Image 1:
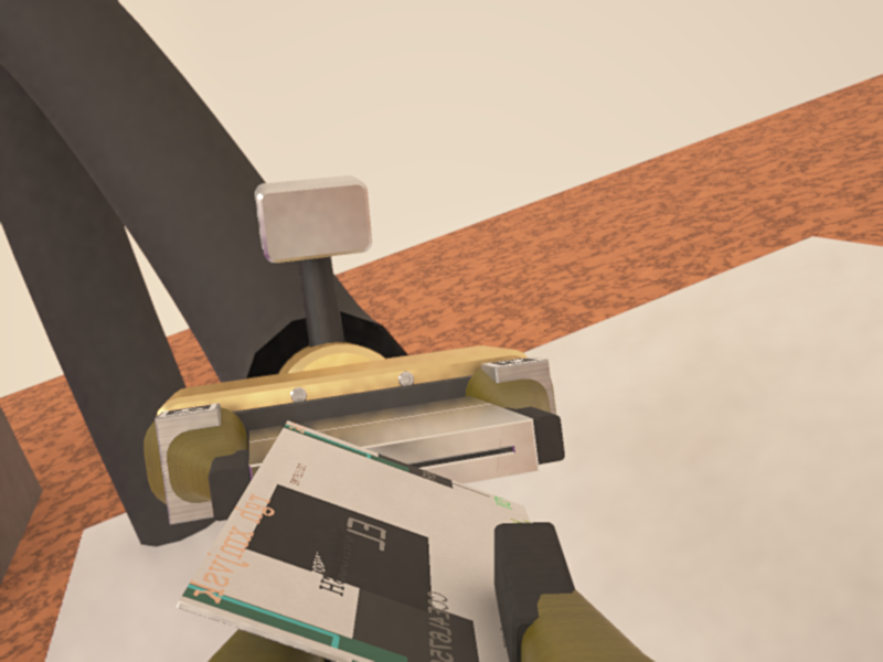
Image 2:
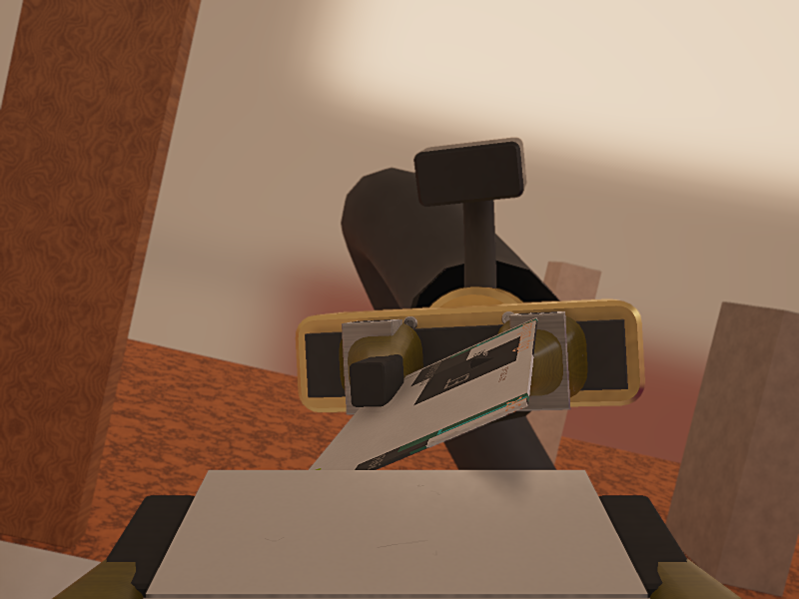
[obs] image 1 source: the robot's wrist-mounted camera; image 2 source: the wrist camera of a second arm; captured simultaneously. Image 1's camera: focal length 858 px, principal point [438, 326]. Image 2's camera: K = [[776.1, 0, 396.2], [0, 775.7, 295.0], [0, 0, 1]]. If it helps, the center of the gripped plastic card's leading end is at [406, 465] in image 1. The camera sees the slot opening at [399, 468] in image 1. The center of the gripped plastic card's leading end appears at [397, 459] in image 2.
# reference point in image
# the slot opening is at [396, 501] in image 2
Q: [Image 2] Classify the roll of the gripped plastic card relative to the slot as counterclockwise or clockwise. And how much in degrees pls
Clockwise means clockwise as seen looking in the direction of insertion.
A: Clockwise, 27°
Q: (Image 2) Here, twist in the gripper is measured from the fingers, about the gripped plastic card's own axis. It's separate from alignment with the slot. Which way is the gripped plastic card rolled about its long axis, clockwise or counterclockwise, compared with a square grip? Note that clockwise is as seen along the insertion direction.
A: Clockwise
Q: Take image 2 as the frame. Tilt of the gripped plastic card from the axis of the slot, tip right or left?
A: Left
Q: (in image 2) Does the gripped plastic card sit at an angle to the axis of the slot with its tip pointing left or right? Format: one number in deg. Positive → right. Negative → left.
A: -11
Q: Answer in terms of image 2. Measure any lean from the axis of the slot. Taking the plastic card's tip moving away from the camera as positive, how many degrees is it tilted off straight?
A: -5°
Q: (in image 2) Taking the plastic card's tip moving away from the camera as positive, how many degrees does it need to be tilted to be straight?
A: 5°
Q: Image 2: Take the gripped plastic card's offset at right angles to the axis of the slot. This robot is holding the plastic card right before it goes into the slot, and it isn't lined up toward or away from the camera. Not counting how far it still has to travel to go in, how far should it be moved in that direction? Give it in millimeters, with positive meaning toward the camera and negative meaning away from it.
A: -2.7 mm
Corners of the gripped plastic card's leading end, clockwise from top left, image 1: [294, 422], [518, 503], [516, 507], [292, 426]
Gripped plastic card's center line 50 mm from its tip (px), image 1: [404, 557]
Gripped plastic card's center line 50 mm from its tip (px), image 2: [436, 388]
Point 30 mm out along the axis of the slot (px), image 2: [396, 431]
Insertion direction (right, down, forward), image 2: [0.00, 0.25, -0.97]
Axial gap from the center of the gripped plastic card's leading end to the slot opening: 11.2 mm
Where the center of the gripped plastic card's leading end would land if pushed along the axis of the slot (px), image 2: [397, 487]
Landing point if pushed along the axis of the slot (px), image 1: [397, 457]
